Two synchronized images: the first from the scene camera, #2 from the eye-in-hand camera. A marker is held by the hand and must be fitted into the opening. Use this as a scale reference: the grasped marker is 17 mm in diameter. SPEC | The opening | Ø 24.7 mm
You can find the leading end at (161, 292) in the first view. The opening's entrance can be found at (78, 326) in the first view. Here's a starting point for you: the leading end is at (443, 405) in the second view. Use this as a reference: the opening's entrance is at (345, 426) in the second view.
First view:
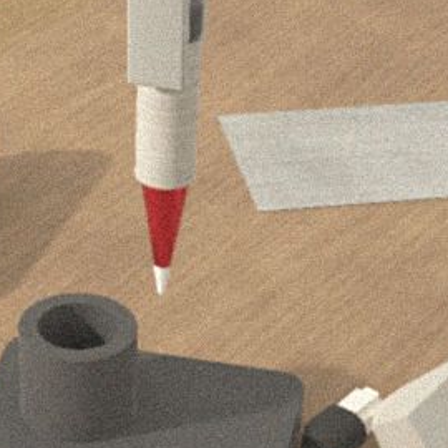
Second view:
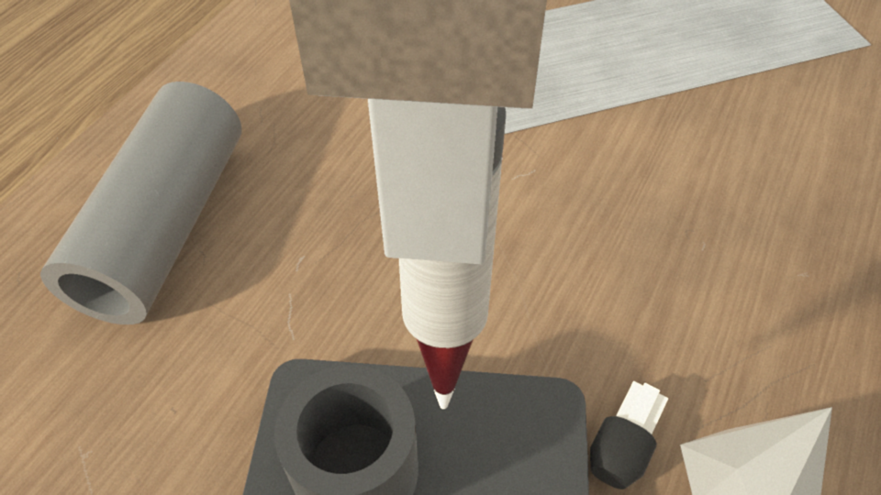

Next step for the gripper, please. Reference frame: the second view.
Swing the marker's top 3° toward the camera, pivoting on its leading end. Shift the marker 24.6 mm left and 5.5 mm away from the camera. Then push it straight in.
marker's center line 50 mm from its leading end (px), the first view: (166, 138)
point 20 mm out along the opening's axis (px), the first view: (77, 270)
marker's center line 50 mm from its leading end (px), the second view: (445, 276)
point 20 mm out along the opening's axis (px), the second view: (336, 391)
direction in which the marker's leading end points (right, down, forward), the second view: [-0.01, 0.64, 0.77]
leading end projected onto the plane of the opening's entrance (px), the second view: (443, 433)
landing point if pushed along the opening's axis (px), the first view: (160, 337)

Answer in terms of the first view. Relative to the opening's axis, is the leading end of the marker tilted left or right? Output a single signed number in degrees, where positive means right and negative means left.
-1
